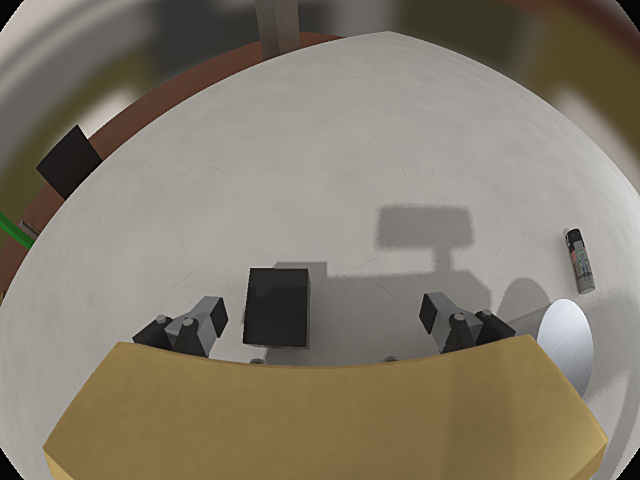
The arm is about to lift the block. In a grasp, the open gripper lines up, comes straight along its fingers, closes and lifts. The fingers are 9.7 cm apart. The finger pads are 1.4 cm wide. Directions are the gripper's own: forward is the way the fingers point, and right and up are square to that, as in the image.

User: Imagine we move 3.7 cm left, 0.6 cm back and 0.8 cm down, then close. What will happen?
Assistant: The fingers miss it, and close on air.

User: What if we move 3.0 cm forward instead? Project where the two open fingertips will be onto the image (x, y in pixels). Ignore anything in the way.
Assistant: (242, 279) and (403, 276)

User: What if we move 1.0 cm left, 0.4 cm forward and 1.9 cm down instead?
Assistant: (219, 331) and (394, 331)

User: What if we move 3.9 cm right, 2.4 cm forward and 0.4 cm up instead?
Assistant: (305, 279) and (463, 271)

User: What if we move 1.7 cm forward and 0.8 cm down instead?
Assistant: (238, 302) and (408, 299)
